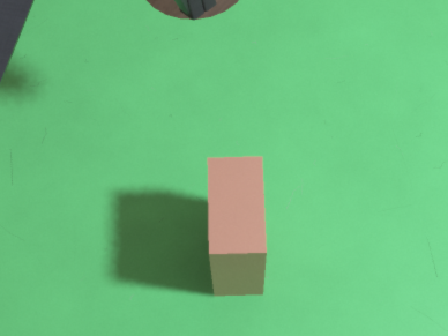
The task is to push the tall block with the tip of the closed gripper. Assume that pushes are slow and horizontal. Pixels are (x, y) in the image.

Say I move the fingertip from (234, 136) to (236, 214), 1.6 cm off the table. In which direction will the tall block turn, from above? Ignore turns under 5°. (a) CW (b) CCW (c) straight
c

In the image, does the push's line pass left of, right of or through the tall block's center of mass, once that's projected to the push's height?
Through it

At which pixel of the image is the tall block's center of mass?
(236, 230)

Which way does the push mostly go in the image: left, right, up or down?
down
